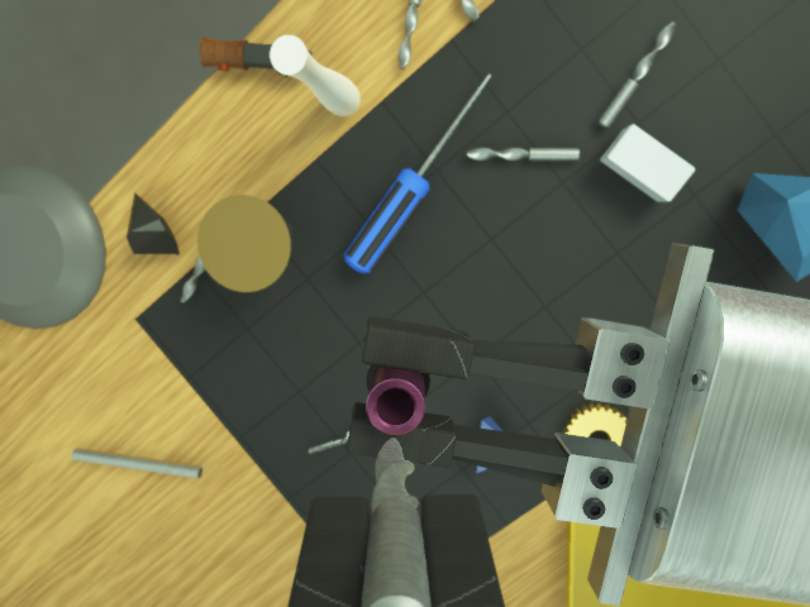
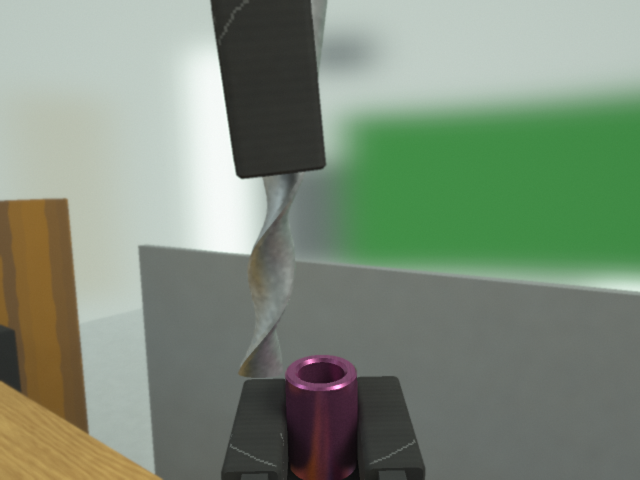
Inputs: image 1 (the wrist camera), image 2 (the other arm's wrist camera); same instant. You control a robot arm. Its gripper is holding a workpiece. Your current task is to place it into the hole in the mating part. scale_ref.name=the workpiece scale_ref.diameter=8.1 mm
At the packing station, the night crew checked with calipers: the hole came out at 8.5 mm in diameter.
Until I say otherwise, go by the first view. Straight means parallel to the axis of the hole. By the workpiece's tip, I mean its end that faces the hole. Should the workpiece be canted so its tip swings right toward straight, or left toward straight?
Right
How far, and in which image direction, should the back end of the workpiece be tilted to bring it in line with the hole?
2° to the left
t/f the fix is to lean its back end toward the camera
false
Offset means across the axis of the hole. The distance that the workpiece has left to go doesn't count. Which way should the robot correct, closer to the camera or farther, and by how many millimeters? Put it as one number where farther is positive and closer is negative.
-10.8 mm
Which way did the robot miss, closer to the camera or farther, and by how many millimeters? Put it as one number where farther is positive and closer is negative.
+10.8 mm
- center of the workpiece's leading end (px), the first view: [394, 455]
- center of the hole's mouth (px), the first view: [395, 407]
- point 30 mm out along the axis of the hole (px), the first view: [388, 466]
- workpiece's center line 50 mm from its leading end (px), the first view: [395, 556]
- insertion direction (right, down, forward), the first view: [0.02, -0.17, 0.99]
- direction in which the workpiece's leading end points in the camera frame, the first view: [-0.02, -0.03, 1.00]
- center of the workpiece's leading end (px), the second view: [260, 372]
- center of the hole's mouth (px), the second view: [321, 370]
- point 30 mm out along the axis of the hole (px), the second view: [317, 205]
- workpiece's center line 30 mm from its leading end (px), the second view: [278, 206]
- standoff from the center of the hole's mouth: 0.7 mm
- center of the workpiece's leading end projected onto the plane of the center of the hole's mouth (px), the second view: [261, 376]
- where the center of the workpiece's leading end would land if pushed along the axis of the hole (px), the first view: [394, 454]
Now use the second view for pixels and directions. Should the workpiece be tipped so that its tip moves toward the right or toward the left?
Its tip should move toward the right.
